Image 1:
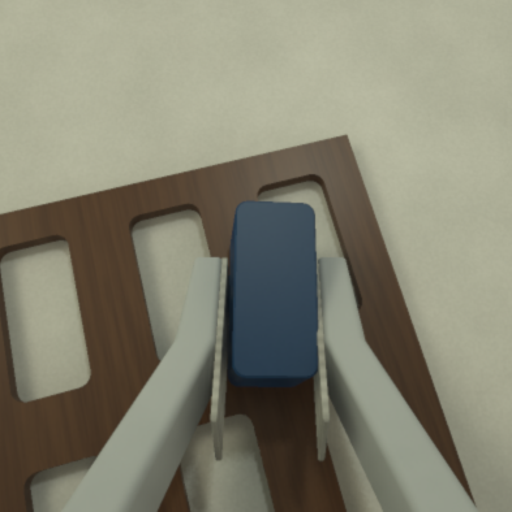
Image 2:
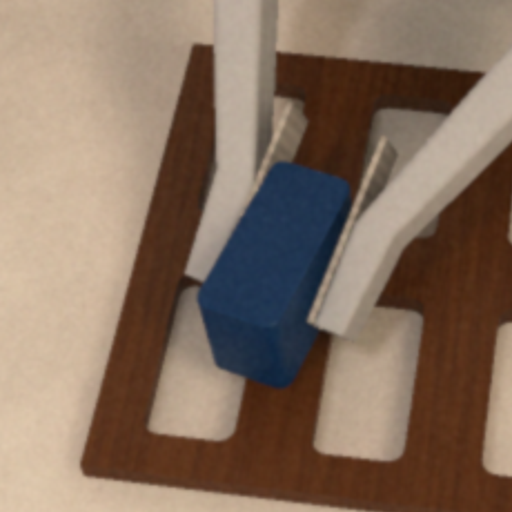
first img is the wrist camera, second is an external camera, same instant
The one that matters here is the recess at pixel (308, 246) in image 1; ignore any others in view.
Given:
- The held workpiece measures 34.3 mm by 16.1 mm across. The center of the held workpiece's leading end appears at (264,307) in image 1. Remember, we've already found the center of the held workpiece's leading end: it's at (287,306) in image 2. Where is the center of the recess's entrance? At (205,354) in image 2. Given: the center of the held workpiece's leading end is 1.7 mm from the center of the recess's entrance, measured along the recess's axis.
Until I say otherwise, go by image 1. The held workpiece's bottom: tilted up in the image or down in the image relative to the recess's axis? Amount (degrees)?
down, 1°
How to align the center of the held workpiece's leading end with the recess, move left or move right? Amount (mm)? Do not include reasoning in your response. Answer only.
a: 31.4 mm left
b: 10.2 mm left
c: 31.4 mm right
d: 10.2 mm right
d
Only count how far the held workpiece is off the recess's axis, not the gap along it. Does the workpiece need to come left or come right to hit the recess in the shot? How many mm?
Right, 10.2 mm
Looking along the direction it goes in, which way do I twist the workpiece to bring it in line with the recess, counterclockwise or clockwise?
Twist it 15° counterclockwise.
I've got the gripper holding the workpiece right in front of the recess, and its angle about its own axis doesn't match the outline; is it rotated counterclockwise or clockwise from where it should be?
It's rotated 15° clockwise from where it should be.
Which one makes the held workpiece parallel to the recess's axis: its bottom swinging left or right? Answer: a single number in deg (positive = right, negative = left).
3
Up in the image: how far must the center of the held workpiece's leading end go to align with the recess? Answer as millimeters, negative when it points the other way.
14.6
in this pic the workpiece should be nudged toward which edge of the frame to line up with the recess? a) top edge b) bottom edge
a
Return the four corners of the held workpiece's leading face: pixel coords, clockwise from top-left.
(230,233), (299,235), (302,387), (227,386)
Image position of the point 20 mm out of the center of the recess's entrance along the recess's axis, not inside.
(319,220)
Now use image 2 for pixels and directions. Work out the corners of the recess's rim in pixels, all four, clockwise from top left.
(180,271), (266,281), (232,442), (140,431)
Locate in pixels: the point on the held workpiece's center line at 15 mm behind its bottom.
(278,261)
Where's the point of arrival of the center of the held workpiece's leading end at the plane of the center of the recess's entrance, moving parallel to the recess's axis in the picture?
(288,311)
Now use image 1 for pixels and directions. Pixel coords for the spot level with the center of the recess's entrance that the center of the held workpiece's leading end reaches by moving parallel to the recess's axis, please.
(264,308)
